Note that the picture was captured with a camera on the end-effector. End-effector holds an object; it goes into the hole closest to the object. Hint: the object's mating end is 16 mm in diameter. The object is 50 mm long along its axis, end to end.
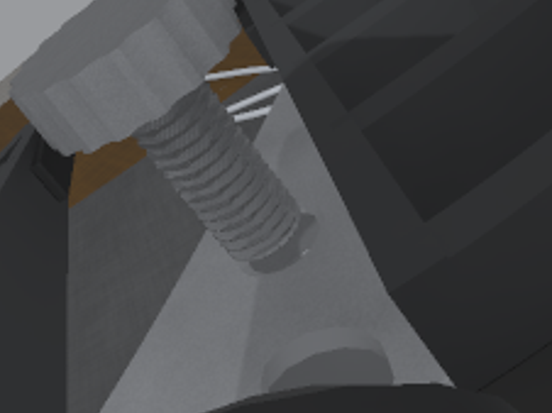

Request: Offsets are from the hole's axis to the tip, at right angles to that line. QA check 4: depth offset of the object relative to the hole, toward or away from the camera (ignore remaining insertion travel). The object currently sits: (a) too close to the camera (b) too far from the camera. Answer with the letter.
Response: a
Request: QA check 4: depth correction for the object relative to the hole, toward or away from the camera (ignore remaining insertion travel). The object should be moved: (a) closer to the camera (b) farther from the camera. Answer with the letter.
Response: b
